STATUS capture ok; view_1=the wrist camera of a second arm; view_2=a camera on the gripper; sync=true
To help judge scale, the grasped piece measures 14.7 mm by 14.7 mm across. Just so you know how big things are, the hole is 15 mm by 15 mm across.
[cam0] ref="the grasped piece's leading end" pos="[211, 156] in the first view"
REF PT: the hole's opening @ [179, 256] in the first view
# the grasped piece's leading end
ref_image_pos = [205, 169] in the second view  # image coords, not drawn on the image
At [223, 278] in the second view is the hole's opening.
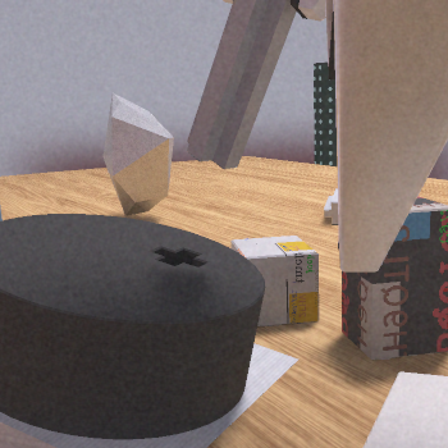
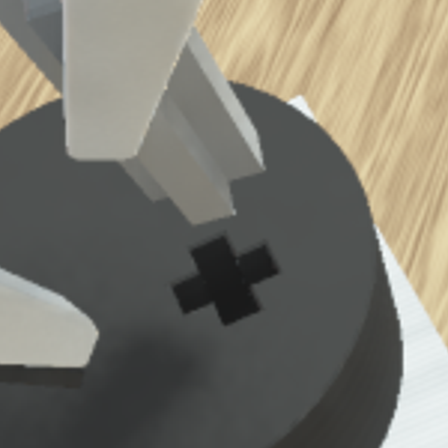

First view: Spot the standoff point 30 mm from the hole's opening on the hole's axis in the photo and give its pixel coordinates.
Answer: [195, 150]

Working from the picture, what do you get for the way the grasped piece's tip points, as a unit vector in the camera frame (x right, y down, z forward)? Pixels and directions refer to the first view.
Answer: [-0.35, 0.78, 0.52]

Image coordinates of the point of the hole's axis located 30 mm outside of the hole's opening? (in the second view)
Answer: [170, 158]

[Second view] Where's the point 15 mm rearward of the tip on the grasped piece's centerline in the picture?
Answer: [174, 125]

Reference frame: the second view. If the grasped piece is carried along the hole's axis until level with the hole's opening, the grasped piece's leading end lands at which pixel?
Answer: [253, 286]

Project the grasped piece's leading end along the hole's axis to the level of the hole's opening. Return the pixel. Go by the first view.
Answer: [195, 257]

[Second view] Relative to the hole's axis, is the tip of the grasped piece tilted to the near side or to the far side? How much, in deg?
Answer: Far side, 14°

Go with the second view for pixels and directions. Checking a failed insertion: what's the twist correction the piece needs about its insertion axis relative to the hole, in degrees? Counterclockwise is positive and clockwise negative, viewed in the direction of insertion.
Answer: 14°

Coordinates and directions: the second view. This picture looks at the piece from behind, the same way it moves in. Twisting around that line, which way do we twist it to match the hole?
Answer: Counterclockwise.

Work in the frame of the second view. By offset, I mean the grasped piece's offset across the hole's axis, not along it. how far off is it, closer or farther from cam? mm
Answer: closer, 3.3 mm
